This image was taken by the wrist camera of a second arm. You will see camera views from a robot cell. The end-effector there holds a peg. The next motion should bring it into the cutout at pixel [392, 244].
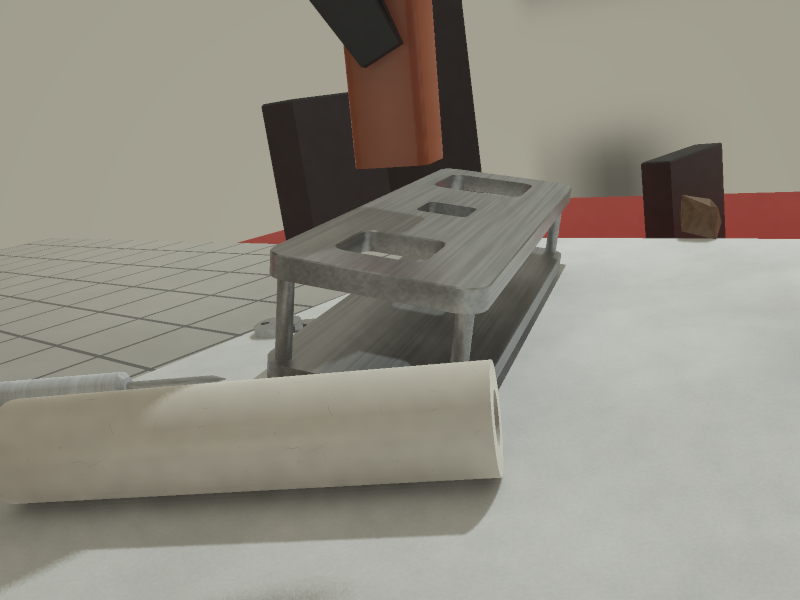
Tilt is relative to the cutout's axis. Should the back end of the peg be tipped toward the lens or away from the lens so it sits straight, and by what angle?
Toward the lens, 4°
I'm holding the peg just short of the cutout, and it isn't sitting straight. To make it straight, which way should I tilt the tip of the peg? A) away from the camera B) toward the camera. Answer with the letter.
A
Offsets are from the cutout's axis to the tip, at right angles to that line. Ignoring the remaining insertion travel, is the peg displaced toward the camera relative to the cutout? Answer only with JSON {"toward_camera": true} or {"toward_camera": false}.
{"toward_camera": false}
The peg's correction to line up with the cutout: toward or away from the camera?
Toward
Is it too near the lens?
No
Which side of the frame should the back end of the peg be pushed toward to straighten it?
Right
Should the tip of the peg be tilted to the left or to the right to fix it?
The tip should be tilted to the left.
